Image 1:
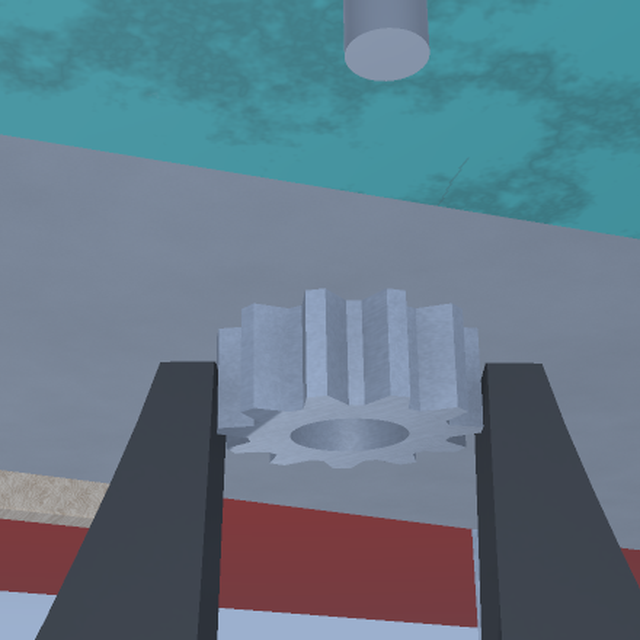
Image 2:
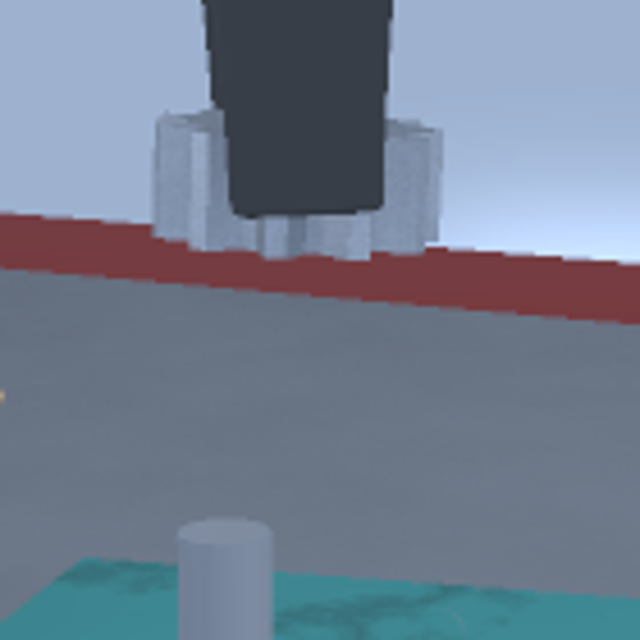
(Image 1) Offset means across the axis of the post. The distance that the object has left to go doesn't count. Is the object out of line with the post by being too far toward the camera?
No
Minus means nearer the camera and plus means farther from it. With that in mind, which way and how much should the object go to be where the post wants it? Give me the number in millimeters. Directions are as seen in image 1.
-7.3 mm
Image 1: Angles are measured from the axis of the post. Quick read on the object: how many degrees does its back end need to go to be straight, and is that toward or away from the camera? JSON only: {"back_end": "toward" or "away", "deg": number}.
{"back_end": "toward", "deg": 2}
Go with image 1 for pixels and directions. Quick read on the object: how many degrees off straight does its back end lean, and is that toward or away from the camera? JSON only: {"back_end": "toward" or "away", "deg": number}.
{"back_end": "away", "deg": 2}
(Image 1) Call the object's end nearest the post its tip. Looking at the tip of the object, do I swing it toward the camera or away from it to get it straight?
Away
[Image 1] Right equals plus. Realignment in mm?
5.8 mm
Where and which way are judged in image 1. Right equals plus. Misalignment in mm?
-5.8 mm
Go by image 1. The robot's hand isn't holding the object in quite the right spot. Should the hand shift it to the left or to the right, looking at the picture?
It should shift it to the right.
